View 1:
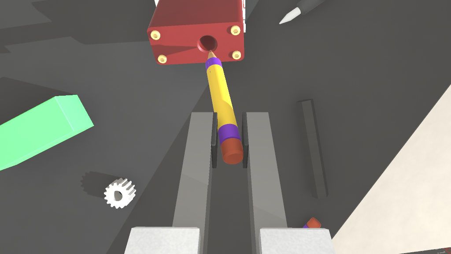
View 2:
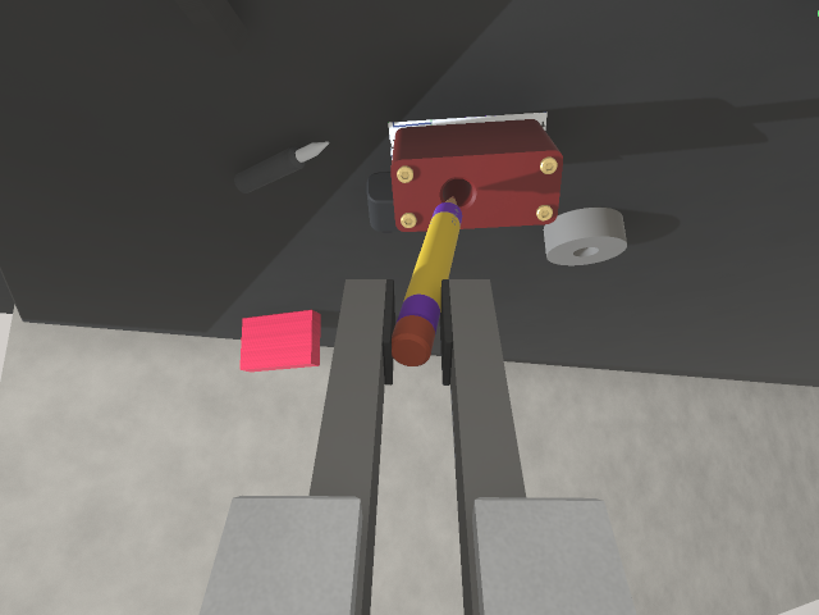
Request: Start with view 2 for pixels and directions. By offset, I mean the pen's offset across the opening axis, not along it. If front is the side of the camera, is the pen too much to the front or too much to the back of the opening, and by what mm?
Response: Too much to the front, 2 mm.

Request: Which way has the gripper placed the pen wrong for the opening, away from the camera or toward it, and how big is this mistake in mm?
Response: Toward the camera, 2 mm.

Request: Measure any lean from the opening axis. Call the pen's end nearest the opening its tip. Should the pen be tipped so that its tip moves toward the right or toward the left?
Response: Its tip should move toward the left.

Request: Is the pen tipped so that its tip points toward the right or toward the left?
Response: Its tip points toward the right.

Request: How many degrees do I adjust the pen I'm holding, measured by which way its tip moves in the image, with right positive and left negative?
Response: -9.7°

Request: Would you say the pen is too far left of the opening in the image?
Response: Yes

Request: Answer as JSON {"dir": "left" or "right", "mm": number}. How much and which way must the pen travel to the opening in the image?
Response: {"dir": "right", "mm": 2}
